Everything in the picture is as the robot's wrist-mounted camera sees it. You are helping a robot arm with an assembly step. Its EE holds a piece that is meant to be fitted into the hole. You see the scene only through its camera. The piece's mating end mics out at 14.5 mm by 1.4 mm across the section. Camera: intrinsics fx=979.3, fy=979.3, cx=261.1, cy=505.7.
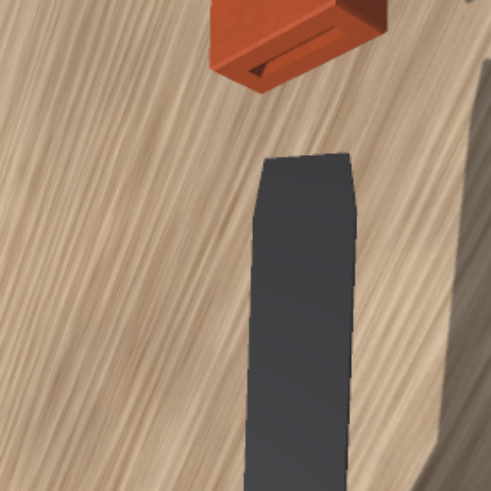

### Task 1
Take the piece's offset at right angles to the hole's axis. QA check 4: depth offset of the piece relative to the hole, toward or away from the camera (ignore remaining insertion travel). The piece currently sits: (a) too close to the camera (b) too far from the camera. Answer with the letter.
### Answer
b
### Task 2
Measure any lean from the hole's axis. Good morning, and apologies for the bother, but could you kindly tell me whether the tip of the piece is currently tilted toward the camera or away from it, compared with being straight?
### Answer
Toward
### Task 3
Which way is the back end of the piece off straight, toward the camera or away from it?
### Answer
Away from the camera, by 6°.
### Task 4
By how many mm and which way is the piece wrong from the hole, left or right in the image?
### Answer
2 mm right
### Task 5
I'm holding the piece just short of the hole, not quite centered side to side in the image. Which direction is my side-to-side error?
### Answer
Rightward.
